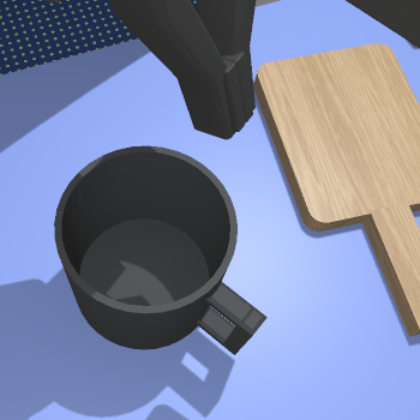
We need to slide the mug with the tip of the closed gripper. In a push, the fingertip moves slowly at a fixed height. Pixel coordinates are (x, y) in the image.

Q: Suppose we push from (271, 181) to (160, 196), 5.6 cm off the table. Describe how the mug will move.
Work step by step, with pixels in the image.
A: In the image, it goes mostly left.
The center of mass is at (152, 266). Projected to the push's height, it's at (153, 252).
The push's line passes above the center of mass.
Pushing left, above the center of mass, turns it counterclockwise.
Answer: It slides, and turns counterclockwise by about 35° (seen from above).
